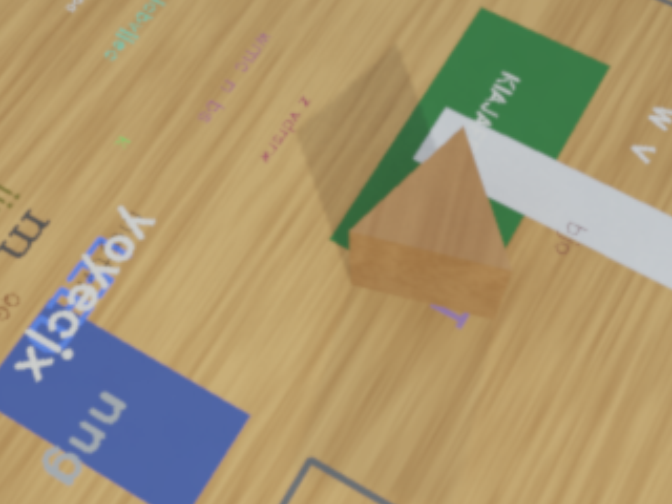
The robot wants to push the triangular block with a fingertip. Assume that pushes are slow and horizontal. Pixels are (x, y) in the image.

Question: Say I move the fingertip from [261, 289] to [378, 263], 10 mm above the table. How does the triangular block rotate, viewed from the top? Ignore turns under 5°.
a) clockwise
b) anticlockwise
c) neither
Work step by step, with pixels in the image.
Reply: In the image, it goes mostly right.
The center of mass is at [436, 236]. Projected to the push's height, it's at [434, 250].
The push's line passes through the center of mass.
Pushing right, through the center of mass, slides it with almost no turn.
Answer: c
